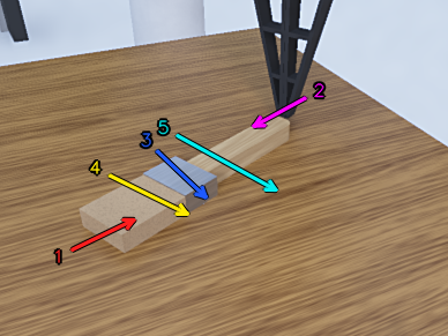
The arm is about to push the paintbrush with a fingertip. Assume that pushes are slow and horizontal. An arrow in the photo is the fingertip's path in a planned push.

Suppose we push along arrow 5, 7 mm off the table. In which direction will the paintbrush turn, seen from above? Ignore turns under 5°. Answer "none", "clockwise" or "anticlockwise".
clockwise
